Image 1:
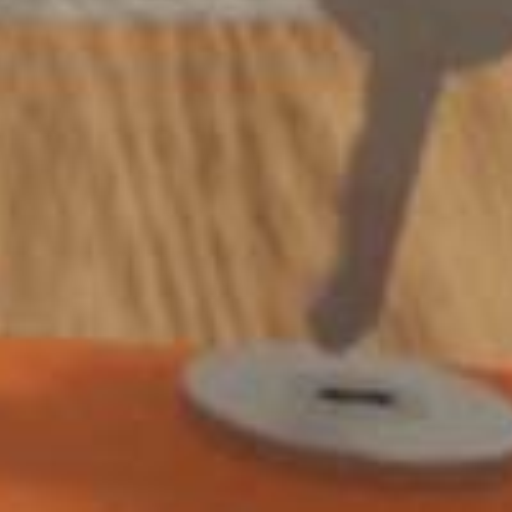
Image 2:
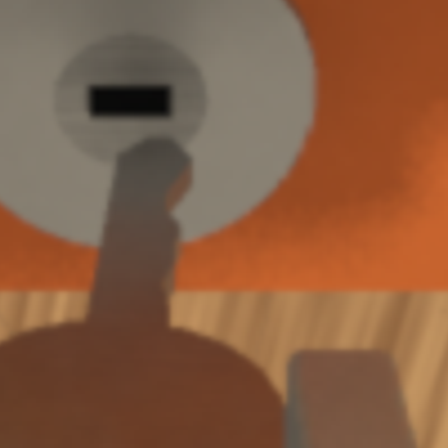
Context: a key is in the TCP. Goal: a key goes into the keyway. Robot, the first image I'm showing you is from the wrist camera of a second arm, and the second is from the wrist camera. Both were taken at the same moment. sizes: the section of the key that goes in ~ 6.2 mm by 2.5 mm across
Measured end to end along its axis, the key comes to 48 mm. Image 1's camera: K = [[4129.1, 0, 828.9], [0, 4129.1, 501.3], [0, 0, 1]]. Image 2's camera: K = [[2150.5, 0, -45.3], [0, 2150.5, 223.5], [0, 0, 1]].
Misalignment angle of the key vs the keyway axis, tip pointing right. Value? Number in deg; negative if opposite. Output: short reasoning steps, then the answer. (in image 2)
Tip at x=160, y=150
30 mm back along its center line: x=122, y=382
If it were straight, that would be at x=167, y=386
The difference has a component of 45.2 px left
At about 14.88 px/mm, that's 45.2 / 14.88 = 3.0 mm
Its rear end leans asin(3.0 / 30) = 6° that way, so its tip points right
Final answer: +6
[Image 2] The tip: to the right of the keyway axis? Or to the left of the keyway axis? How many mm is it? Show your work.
Tip at x=160, y=150, keyway at x=130, y=101
Gap along the axis ≈ 3.2 mm
Pushed straight in, it lands at x=160, y=128
Its miss has a component of 29.3 px right
Scale that way ≈ 12.56 px/mm
Offset = 29.3 / 12.56 = 2.3 mm
Final answer: 2.3 mm right
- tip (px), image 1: x=327, y=349
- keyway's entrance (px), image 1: x=356, y=397
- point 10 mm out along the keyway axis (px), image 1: x=376, y=284
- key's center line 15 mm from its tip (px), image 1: x=373, y=180
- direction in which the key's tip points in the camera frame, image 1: [-0.29, 0.92, 0.26]
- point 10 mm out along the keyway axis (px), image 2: x=130, y=169
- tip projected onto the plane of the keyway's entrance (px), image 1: x=321, y=385
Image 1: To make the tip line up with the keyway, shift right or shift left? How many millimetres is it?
3.1 mm right
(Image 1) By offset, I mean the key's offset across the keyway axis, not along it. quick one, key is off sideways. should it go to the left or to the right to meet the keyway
to the right
